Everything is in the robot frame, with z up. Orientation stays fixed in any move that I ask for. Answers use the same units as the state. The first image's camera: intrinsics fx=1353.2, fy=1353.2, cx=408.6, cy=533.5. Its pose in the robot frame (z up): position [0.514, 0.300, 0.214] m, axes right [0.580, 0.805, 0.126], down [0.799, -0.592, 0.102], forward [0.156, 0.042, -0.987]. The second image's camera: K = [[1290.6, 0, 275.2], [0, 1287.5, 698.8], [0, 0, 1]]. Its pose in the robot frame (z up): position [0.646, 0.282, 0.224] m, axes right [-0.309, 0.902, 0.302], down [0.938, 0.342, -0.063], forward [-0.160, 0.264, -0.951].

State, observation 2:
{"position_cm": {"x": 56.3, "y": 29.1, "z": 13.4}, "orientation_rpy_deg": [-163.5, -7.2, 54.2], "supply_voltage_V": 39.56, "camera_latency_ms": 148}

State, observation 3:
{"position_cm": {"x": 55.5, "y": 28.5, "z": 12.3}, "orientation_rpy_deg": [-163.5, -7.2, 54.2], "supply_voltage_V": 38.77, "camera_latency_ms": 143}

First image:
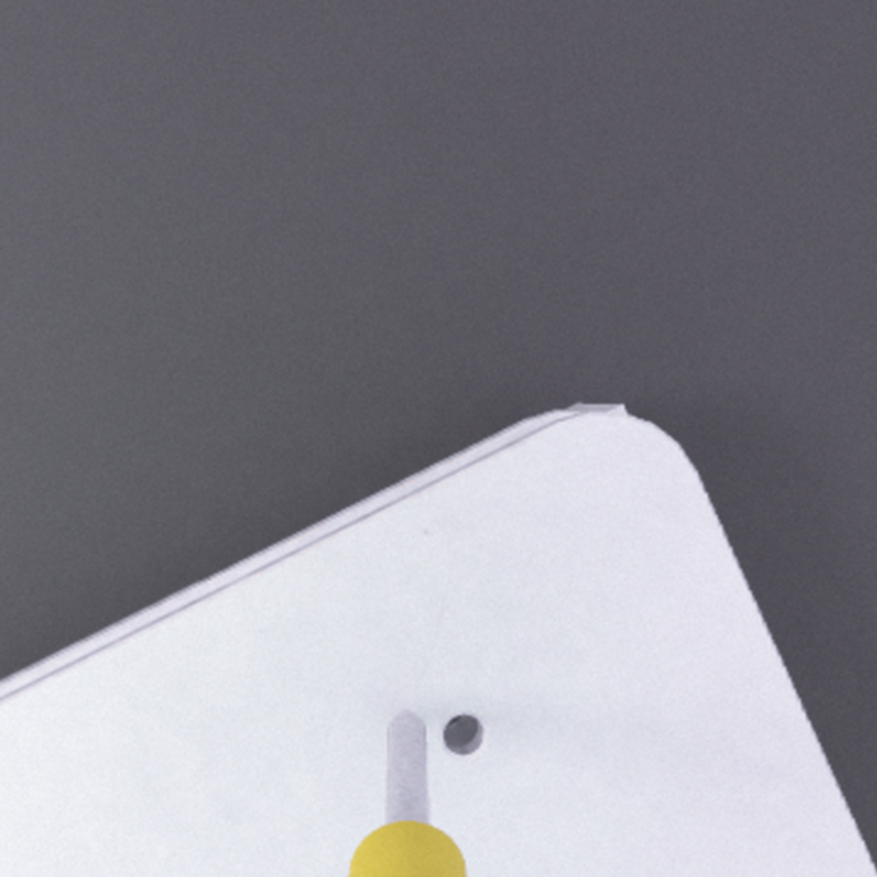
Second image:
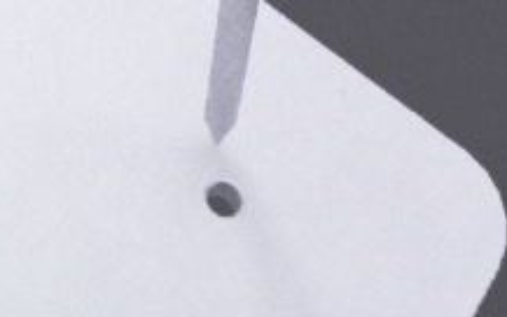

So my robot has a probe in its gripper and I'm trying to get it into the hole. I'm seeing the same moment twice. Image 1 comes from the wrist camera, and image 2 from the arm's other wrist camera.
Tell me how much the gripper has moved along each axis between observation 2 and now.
{"x": -0.8, "y": -0.6, "z": -1.1}

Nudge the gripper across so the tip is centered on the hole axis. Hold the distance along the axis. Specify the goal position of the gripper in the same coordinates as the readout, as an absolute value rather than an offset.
{"x": 56.1, "y": 28.9, "z": 12.3}
